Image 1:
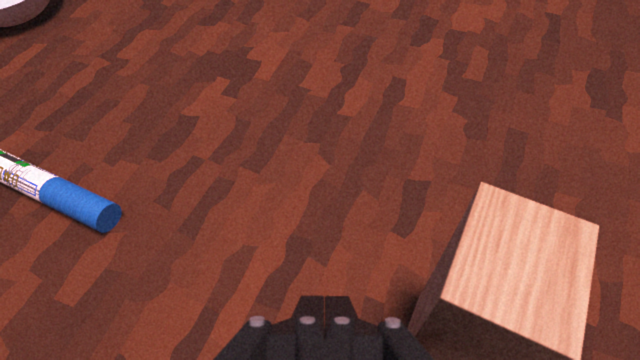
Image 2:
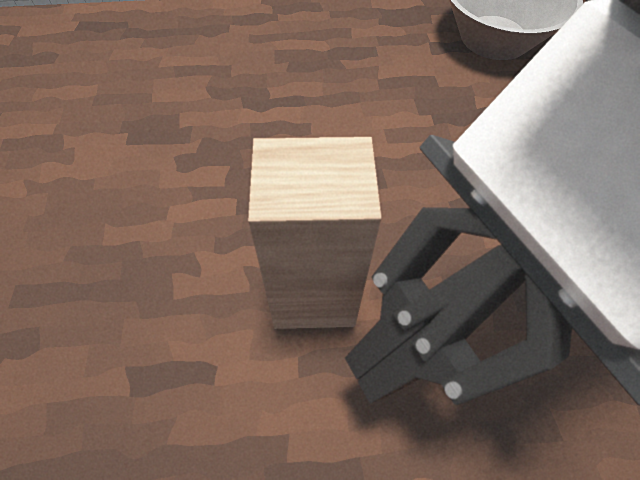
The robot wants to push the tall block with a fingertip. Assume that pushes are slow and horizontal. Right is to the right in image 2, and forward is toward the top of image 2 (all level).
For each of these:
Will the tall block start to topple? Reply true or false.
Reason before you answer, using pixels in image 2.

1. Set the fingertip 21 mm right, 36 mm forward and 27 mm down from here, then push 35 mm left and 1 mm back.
Center of mass: [314, 250]
Path: [404, 311] to [329, 312]
The push is 9 mm up, and the edge of the base is 21 mm past the center of mass.
Tipping takes table friction over about 2.3, and most tables have less.
Answer: false
